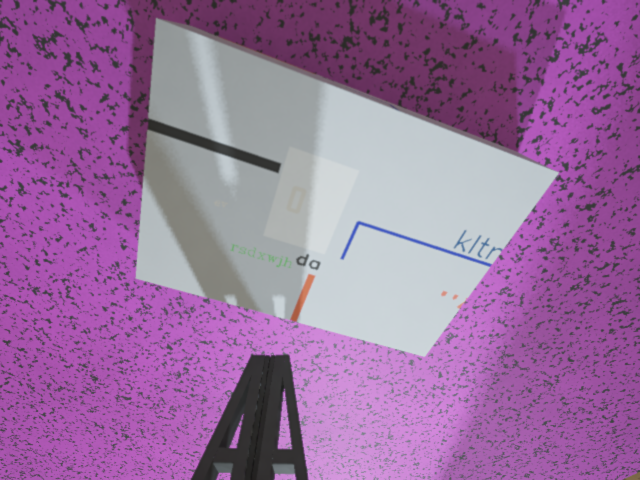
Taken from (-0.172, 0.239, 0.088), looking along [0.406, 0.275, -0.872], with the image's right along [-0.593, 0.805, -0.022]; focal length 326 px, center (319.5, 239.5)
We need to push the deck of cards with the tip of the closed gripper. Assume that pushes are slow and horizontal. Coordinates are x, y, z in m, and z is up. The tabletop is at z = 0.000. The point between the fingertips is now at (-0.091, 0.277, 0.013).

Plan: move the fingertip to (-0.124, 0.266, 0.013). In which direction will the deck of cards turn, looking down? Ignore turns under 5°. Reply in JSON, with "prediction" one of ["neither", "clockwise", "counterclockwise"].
{"prediction": "neither"}
